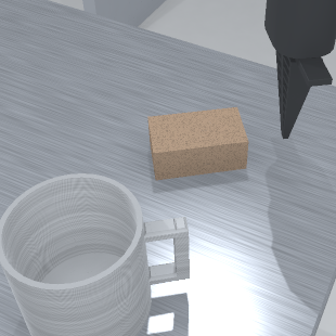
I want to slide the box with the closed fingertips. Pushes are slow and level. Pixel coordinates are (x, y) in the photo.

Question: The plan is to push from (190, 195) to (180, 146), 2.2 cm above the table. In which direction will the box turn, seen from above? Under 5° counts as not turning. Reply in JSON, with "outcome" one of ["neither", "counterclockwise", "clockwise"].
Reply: {"outcome": "clockwise"}
